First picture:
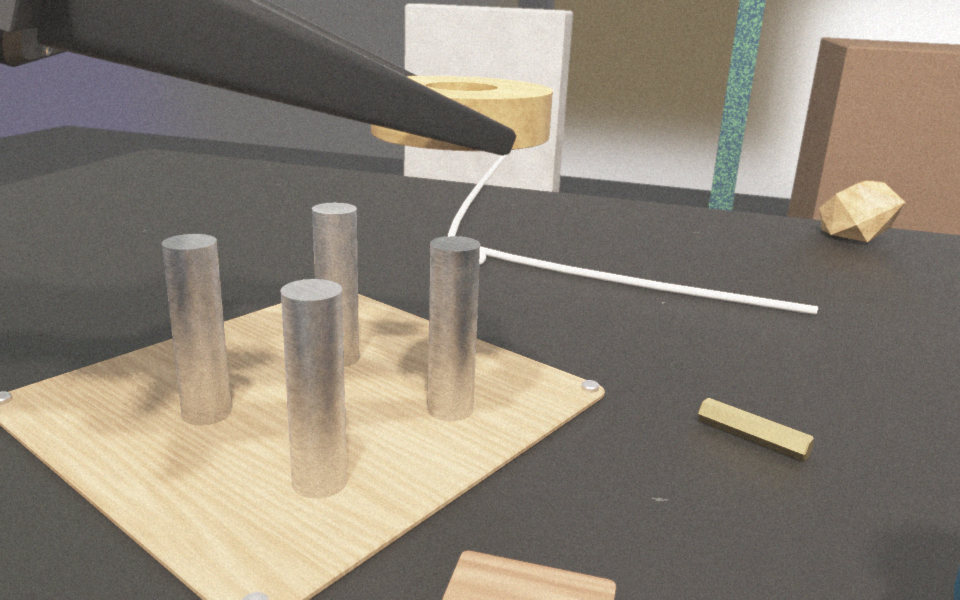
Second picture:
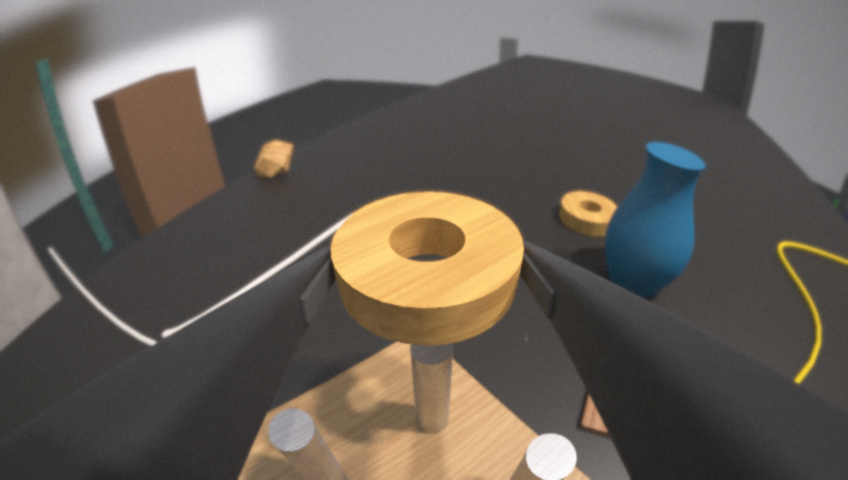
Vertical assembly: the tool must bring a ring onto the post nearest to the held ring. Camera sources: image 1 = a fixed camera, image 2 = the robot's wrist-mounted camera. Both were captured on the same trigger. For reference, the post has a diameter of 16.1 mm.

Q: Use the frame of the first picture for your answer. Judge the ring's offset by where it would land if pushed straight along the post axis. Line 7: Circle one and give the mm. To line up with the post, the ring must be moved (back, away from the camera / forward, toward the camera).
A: Forward, toward the camera, 1.1 mm
